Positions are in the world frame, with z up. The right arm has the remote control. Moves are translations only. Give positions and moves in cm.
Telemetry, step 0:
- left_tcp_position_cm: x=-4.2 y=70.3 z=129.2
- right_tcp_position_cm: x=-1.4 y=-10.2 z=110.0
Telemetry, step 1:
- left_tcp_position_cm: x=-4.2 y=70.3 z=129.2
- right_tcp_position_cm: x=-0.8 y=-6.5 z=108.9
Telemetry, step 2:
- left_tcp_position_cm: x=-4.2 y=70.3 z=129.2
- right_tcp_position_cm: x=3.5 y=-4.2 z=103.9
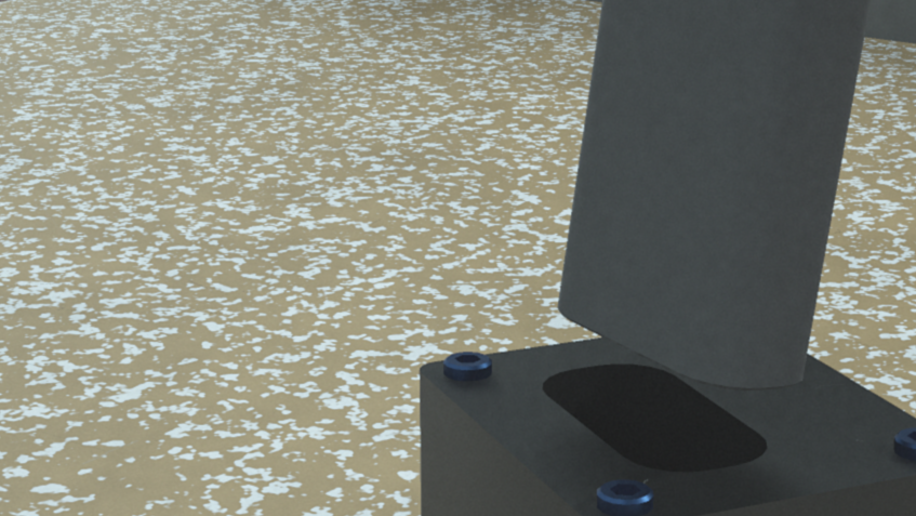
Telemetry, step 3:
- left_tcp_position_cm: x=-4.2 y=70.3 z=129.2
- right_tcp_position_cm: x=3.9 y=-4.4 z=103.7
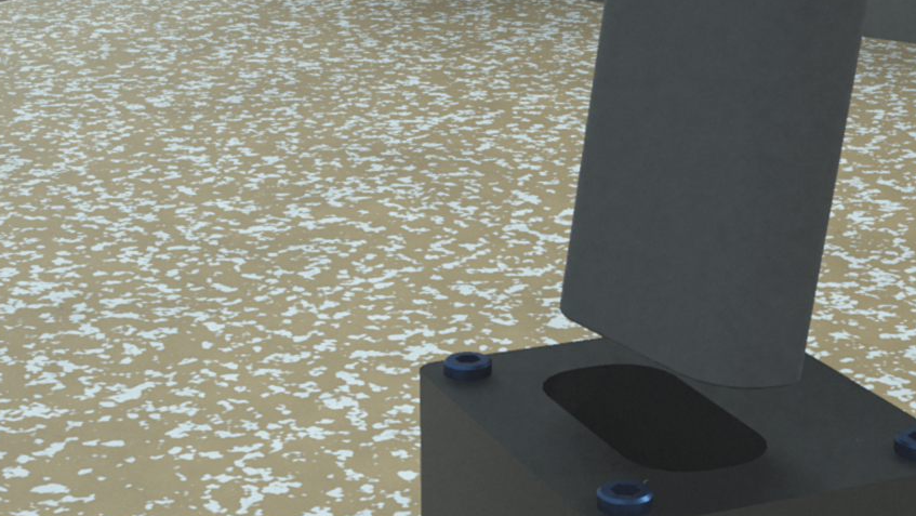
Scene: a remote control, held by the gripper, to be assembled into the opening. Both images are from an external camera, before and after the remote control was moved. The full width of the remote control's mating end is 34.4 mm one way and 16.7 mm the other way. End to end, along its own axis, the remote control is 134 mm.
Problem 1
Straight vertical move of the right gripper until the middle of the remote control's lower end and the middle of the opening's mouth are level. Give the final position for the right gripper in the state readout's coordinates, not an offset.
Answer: x=3.9 y=-4.4 z=102.8
